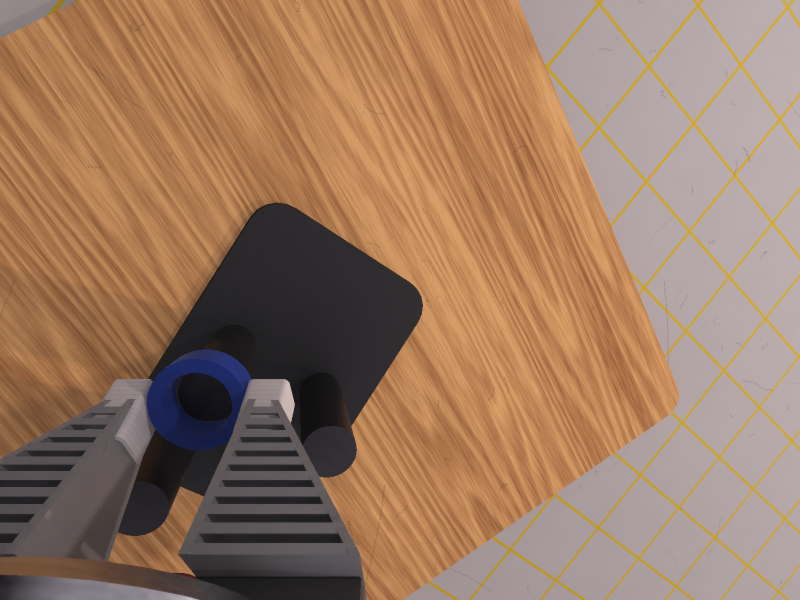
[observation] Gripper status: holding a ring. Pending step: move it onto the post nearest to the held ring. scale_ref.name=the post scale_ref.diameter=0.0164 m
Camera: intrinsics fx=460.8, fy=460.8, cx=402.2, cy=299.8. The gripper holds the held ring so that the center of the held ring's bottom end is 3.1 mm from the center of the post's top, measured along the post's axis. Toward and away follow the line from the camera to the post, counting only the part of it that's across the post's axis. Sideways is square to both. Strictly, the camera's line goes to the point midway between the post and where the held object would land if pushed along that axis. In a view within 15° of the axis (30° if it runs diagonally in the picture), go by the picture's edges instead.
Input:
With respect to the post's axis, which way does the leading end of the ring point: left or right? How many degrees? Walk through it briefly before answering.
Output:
Leading end at (208, 392)
10 mm back along its center line: (195, 407)
If it were straight, that would be at (201, 407)
The difference has a component of 5.3 px left
At about 4.25 px/mm, that's 5.3 / 4.25 = 1.2 mm
Its tail end leans asin(1.2 / 10) = 7° that way, so its leading end points right
Final answer: Right, 7°
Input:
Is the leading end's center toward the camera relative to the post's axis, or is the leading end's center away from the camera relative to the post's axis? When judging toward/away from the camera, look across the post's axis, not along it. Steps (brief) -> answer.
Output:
Leading end at (208, 392), post at (210, 393)
Gap along the axis ≈ 3.1 mm
Pushed straight on, it lands at (210, 388)
Its miss has a component of 4.4 px toward the camera
Scale that way ≈ 3.58 px/mm
Offset = 4.4 / 3.58 = 1.2 mm
Final answer: Toward
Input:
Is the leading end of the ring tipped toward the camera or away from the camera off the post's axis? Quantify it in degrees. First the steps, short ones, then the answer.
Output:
If it were straight, the ring would be seen about 22° from end-on
It's seen about 27° from end-on
Its tail end leans 27 - 22 = 5° away from the camera, so its leading end points toward the camera
Final answer: Toward, 5°
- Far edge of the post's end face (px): (197, 419)
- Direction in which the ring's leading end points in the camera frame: [-0.09, -0.17, 0.98]
